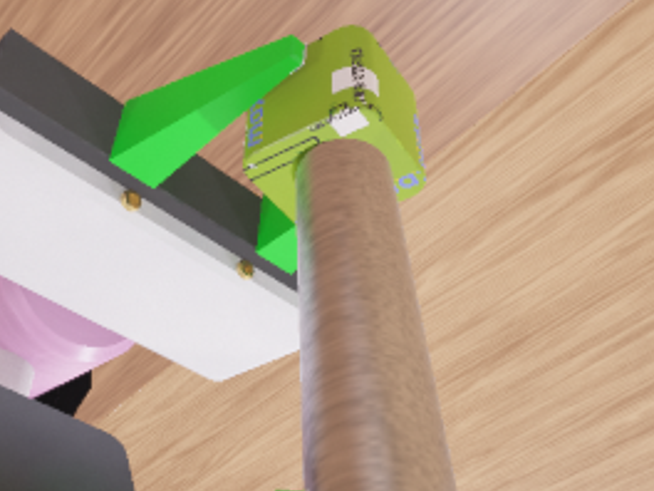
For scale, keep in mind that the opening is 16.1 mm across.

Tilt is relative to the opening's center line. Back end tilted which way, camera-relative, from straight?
Toward the camera.
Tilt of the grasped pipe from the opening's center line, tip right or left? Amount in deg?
left, 2°
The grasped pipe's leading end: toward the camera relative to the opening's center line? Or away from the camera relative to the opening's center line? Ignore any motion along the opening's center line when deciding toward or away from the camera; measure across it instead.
toward
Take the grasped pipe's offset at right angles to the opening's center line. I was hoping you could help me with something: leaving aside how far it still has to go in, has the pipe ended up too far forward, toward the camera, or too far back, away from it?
forward
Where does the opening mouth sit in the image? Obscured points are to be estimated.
(334, 171)
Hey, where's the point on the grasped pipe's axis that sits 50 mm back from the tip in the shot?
(371, 425)
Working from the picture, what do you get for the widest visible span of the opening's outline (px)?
87 px
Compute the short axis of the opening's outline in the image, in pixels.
59 px
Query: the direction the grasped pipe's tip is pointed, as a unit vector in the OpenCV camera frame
[0.05, -0.61, 0.79]
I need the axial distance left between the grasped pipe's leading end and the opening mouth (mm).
12.1 mm
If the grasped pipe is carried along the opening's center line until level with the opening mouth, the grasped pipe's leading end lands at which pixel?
(341, 128)
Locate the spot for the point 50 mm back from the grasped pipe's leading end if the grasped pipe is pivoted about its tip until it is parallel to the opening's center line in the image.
(355, 475)
